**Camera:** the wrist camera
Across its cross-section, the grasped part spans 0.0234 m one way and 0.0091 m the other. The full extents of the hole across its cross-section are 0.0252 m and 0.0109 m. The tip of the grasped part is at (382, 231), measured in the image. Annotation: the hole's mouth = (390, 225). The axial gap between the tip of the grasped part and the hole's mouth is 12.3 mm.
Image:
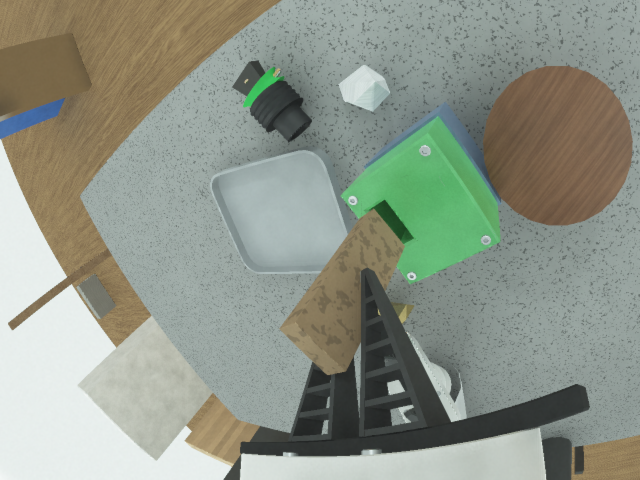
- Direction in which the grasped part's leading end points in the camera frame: [0.43, -0.51, 0.74]
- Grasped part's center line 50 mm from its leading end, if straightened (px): (343, 299)
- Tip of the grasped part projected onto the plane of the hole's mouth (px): (389, 219)
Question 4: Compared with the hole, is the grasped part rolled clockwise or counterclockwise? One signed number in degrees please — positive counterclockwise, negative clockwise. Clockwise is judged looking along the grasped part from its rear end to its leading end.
2
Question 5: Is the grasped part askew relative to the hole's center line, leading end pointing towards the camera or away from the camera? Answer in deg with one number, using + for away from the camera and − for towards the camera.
-3
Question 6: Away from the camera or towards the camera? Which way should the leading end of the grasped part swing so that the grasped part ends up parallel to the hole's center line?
Away
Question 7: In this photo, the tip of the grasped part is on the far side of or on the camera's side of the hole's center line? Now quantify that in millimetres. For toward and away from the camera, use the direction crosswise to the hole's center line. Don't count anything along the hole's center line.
Camera's side, 2.4 mm
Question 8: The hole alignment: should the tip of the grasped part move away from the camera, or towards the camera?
Away
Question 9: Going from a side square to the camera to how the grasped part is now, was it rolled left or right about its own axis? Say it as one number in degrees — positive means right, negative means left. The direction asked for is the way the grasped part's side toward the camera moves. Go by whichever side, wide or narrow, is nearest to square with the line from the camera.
25
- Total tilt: 3°
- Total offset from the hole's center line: 3.1 mm
